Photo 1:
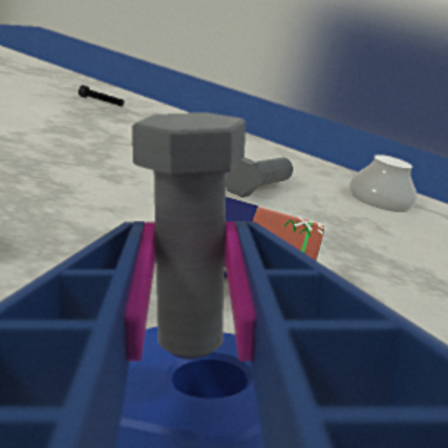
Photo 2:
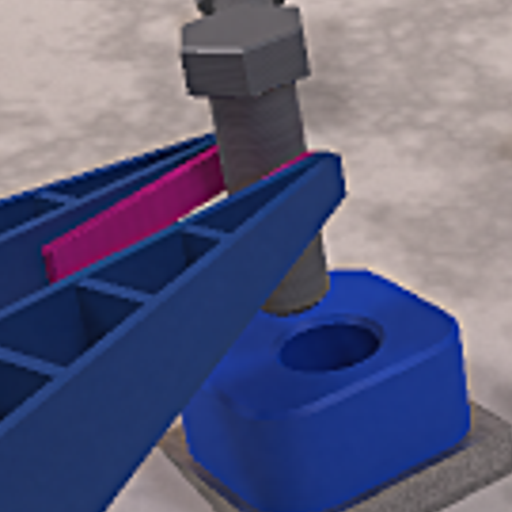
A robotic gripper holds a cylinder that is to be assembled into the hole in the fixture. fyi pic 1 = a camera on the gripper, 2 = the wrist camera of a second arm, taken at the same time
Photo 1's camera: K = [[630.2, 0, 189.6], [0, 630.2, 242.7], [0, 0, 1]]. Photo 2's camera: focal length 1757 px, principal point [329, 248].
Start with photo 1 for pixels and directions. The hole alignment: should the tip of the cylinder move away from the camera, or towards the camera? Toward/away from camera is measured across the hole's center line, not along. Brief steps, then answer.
Photo 1: leading end at [190, 347], hole at [209, 373]
Photo 2: leading end at [290, 301], hole at [327, 342]
Let g be the gap along the axis, d the offset away from photo 1's camera, and s the offset to the right in photo 1
s ≈ -3.7 mm
In photo 1 it looks 4.7 mm out along the axis: 0.85 g + 0.52 d + 0.01 s = 4.7
In photo 2 it looks -4.3 mm across the axis (right is positive): 0.69 d + 0.72 s = -4.3
Solving: g = 7.0 mm, d = -2.4 mm
Answer: away
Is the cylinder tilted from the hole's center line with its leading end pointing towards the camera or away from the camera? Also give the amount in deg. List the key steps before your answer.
If it were straight, the cylinder would be seen about 61° from end-on
It's seen about 60° from end-on
Its rear end leans 61 - 60 = 1° towards the camera, so its leading end points away from the camera
Answer: away, 1°
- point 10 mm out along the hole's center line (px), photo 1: [210, 327]
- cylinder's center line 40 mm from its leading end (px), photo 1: [189, 134]
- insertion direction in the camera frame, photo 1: [0.00, 0.94, 0.34]
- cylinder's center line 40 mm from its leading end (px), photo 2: [242, 41]
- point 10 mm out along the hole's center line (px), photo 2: [318, 281]
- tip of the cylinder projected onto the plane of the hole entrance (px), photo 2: [298, 344]
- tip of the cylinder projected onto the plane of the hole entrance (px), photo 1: [190, 380]
